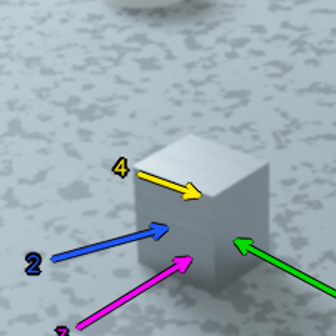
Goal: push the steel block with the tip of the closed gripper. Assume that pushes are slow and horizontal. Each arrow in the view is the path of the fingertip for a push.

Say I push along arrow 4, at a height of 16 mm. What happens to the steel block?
It slides, and turns clockwise by about 30° (seen from above).
